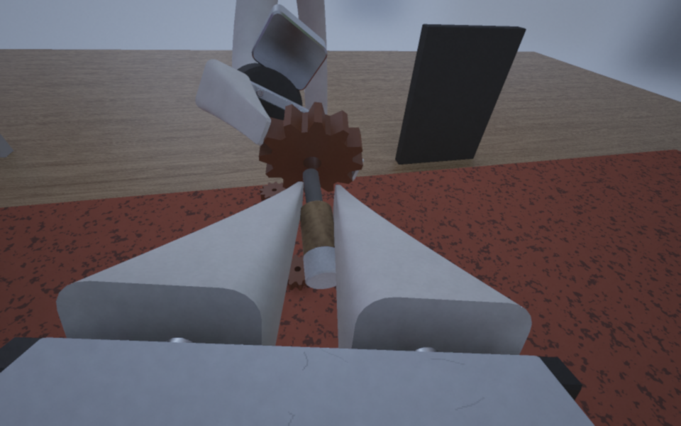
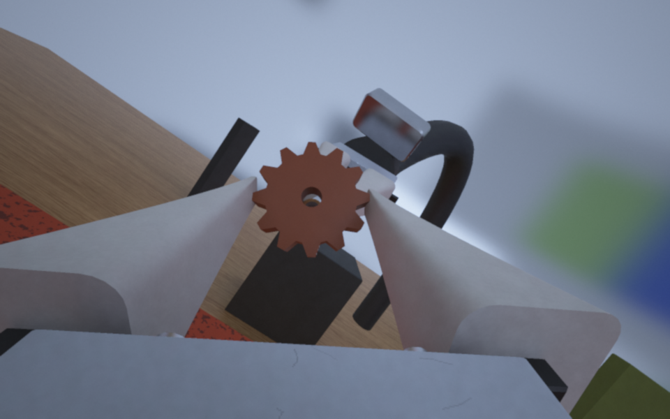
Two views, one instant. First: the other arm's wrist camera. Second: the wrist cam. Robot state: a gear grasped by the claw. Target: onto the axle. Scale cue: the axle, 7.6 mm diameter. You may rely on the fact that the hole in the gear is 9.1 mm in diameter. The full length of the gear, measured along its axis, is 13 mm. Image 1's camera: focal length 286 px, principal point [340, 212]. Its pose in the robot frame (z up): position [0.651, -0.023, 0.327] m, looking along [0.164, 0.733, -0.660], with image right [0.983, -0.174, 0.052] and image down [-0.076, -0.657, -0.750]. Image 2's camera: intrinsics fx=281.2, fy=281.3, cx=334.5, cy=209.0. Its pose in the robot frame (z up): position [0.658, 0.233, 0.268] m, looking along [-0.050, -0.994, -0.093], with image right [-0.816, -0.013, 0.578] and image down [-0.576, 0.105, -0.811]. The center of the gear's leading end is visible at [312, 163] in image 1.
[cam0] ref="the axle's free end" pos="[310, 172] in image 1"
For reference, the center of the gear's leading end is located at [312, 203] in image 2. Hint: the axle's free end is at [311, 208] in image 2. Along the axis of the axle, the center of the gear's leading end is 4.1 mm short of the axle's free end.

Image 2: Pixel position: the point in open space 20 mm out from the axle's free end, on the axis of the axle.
[312, 206]
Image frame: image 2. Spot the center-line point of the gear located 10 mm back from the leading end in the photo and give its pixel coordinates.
[311, 198]
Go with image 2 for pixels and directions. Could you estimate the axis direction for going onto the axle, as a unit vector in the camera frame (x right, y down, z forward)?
[-0.09, 0.04, 1.00]
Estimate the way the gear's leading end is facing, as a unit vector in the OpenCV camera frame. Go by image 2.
[-0.06, 0.19, 0.98]
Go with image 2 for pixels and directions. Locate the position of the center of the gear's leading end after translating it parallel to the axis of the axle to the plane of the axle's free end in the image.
[312, 203]
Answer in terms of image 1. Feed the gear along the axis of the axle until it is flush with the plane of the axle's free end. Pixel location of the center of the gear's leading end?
[313, 168]
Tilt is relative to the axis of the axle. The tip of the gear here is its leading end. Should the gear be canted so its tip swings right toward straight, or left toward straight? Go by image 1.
Right
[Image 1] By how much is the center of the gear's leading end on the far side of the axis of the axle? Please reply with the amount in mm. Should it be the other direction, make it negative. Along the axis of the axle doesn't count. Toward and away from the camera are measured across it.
-1.9
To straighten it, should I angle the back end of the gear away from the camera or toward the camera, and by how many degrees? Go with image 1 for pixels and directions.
Away from the camera, 6 degrees
